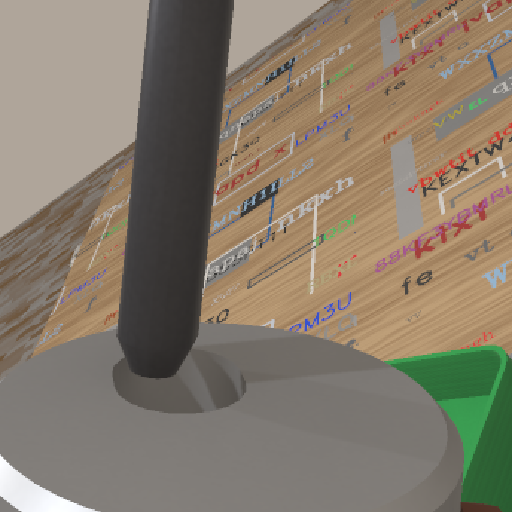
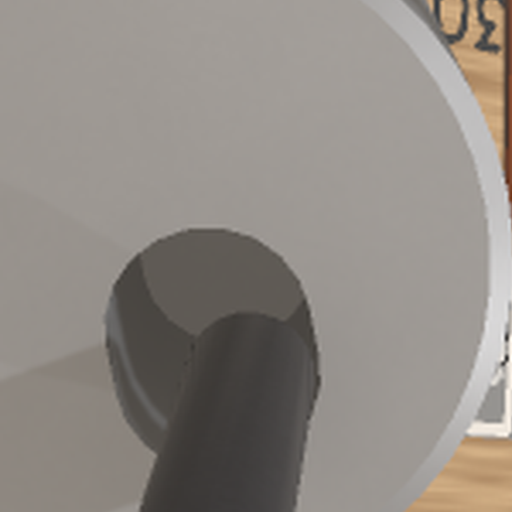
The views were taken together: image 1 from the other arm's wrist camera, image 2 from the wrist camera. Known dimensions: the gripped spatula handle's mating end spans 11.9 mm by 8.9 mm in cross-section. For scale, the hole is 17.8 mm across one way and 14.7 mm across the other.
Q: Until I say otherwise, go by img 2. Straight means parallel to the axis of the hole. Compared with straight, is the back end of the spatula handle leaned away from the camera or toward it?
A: Away from the camera
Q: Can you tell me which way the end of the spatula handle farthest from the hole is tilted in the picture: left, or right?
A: Left
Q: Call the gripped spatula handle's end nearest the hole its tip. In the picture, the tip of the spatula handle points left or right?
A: right
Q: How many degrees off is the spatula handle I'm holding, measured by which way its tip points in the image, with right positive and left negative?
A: 4°
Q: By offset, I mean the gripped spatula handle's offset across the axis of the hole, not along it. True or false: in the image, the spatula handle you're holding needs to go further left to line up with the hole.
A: True
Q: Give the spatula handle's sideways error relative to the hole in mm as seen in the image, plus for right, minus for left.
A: +3.0 mm
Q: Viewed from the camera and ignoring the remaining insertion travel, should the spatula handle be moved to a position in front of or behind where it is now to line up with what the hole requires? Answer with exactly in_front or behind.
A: in_front
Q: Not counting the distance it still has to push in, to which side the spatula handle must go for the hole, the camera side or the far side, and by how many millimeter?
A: To the camera side, 1.4 mm.
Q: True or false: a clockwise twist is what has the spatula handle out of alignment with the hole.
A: True
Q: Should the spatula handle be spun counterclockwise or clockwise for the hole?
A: Counterclockwise
